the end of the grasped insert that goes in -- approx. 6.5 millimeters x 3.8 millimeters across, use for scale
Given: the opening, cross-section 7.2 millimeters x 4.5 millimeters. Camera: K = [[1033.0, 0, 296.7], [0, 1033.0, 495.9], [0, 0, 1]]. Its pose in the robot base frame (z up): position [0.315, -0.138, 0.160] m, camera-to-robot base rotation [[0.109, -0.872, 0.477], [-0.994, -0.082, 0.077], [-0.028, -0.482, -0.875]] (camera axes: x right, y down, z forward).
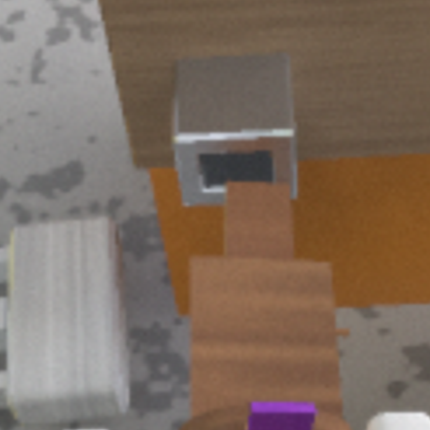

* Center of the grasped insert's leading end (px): x=256, y=195
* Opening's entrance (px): x=237, y=171
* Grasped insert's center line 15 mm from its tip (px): x=261, y=308
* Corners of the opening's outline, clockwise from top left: x=199, y=156, x=271, y=152, x=273, y=186, x=203, y=190
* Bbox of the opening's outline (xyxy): [199, 152, 273, 190]
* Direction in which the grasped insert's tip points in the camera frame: [-0.05, -0.87, 0.48]

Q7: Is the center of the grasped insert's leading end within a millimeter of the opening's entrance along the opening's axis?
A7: Yes
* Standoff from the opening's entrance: 0.1 mm
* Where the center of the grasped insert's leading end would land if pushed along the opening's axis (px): x=256, y=194

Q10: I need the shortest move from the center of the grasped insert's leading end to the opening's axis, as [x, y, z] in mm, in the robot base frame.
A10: [-0.3, 1.8, 3.2]

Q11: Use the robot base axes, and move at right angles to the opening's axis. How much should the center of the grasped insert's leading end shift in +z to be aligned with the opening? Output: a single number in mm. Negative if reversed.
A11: 3.2

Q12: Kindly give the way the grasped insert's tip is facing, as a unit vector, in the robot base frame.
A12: [0.99, 0.16, 0.00]

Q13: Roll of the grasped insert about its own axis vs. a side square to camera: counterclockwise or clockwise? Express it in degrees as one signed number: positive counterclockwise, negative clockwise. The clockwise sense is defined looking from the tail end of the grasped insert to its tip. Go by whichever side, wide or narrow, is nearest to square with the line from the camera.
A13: -5.9

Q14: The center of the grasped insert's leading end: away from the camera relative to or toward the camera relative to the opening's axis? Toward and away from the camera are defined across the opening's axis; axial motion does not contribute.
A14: Away

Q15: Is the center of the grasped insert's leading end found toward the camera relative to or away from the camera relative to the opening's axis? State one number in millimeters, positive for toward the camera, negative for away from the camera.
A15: -3.1

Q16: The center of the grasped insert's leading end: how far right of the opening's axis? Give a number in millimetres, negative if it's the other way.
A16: 1.9
